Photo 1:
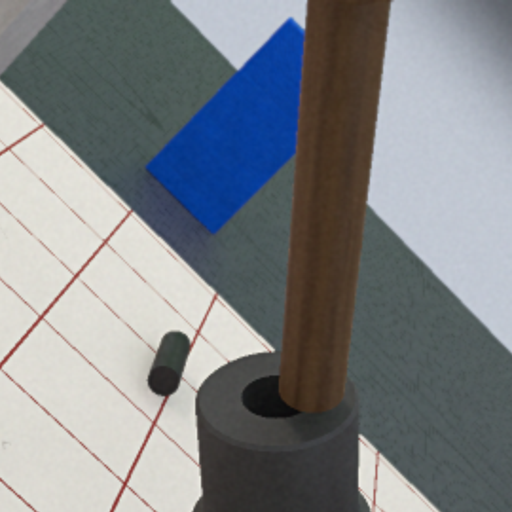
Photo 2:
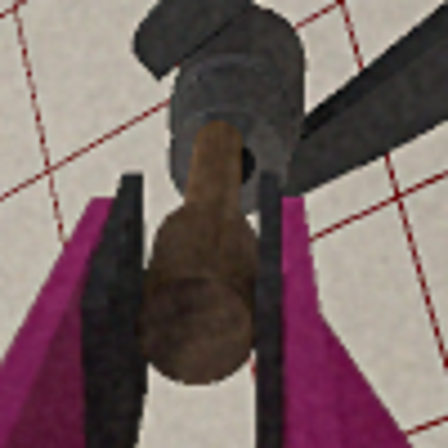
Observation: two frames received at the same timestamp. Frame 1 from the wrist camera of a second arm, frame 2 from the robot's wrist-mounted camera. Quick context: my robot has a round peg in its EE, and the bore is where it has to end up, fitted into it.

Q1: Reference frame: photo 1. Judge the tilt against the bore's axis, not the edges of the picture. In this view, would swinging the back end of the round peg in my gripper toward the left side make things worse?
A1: No

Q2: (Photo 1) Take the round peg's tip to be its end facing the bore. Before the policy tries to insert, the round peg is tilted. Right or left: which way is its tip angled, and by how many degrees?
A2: Left, 4 degrees

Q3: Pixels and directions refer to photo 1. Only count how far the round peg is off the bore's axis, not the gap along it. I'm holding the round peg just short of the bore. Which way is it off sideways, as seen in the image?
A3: Right.

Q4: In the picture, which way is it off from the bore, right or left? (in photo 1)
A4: right

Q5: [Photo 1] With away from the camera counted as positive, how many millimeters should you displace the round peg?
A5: 1.4 mm

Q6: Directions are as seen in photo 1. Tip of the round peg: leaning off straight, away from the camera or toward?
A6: Away

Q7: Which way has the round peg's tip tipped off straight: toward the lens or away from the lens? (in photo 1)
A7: Away from the lens, by 7°.
